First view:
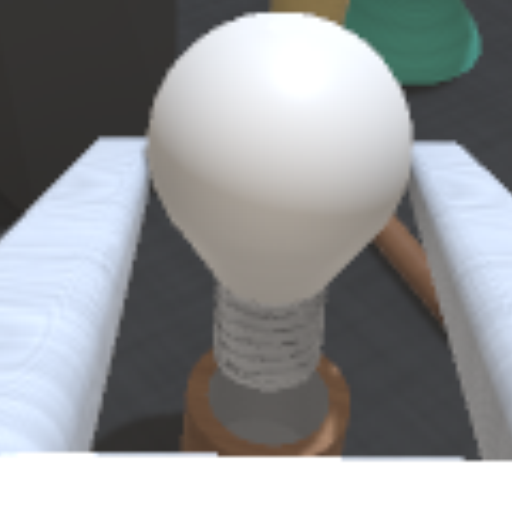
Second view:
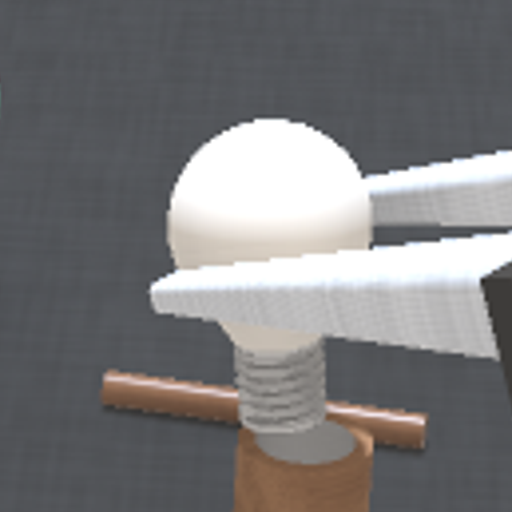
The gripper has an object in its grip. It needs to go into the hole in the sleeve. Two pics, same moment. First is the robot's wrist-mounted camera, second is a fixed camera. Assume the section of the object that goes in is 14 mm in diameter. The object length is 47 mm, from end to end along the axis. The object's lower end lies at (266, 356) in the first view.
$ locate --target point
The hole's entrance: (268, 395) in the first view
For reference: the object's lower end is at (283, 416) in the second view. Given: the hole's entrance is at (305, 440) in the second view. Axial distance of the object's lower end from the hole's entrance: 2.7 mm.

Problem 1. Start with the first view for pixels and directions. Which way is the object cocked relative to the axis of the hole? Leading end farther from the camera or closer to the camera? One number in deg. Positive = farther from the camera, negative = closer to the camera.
-7

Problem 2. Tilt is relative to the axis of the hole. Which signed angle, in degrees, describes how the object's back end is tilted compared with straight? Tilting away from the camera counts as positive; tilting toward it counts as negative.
+7°

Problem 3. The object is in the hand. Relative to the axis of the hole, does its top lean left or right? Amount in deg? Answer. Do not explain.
left, 4°

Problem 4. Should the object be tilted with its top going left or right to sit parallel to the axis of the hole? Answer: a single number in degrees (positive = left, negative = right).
-4

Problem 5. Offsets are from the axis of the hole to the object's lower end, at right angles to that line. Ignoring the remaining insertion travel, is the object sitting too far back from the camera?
Yes.

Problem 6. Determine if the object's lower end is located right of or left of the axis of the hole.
left

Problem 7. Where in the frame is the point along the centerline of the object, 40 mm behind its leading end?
(283, 82)

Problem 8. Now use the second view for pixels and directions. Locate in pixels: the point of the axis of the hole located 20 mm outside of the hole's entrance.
(314, 322)

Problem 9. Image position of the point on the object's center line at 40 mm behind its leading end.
(266, 172)

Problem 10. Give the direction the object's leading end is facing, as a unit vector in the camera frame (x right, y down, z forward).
[0.12, 0.86, 0.50]

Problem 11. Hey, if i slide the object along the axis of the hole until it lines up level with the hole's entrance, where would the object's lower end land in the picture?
(282, 432)

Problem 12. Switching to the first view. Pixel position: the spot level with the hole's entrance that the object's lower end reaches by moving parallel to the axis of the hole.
(264, 370)
